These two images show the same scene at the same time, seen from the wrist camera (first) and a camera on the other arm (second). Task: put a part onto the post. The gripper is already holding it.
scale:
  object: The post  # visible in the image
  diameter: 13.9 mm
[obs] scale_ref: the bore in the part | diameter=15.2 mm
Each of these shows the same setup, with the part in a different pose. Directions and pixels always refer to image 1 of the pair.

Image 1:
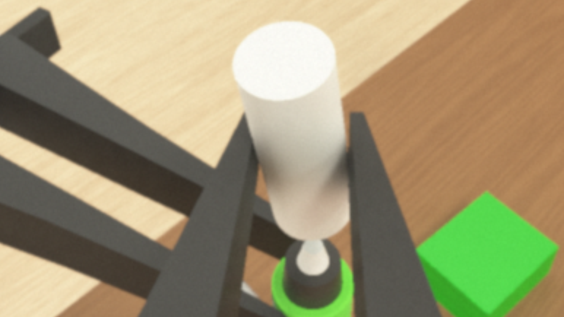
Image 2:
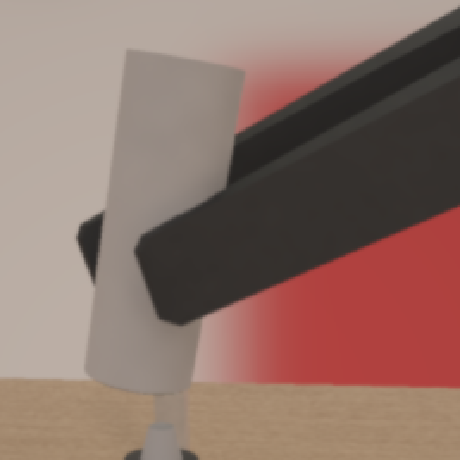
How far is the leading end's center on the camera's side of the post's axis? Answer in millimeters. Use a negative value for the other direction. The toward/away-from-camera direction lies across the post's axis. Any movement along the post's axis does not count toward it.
-4.4

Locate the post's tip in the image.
(313, 246)

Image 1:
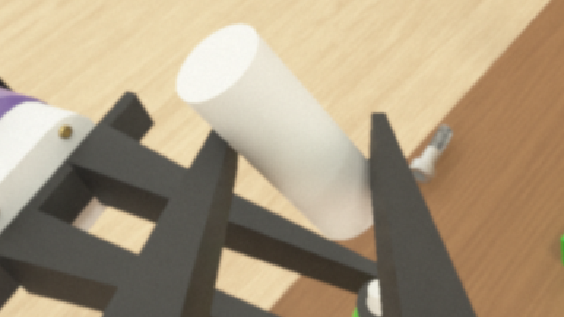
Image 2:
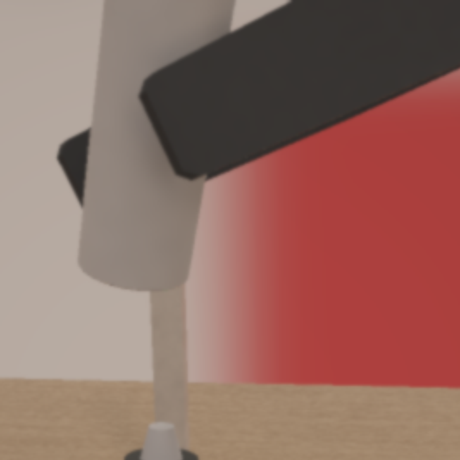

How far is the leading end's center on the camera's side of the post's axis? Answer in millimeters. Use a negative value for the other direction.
-4.7

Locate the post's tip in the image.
(377, 288)

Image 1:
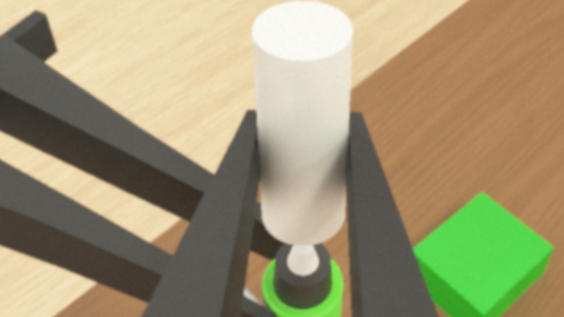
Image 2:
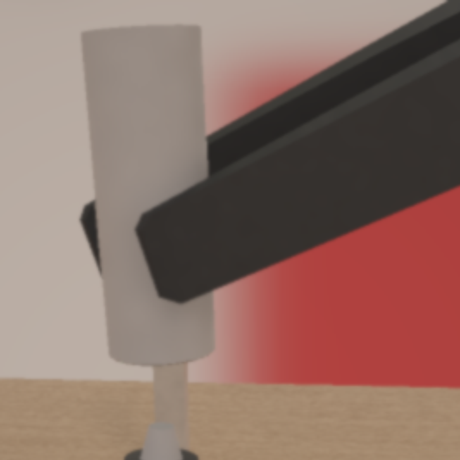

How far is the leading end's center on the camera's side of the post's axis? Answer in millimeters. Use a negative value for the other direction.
0.1

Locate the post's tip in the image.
(303, 246)

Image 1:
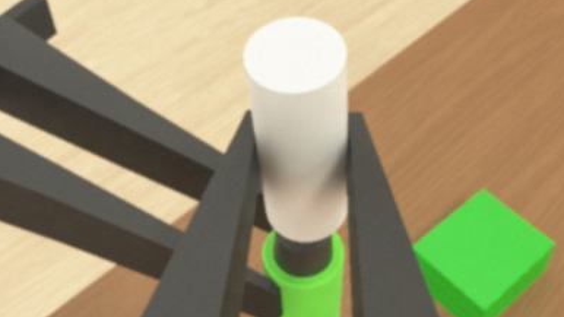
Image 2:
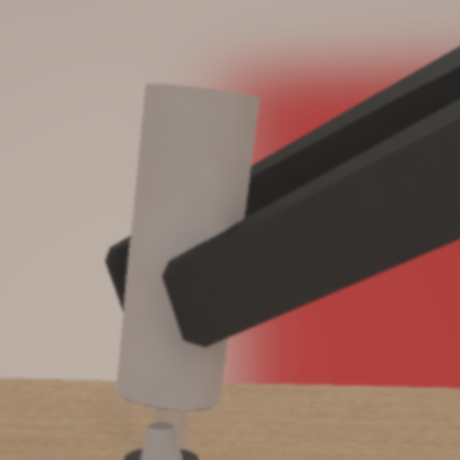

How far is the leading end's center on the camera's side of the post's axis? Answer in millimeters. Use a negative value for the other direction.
1.6

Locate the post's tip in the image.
(303, 213)
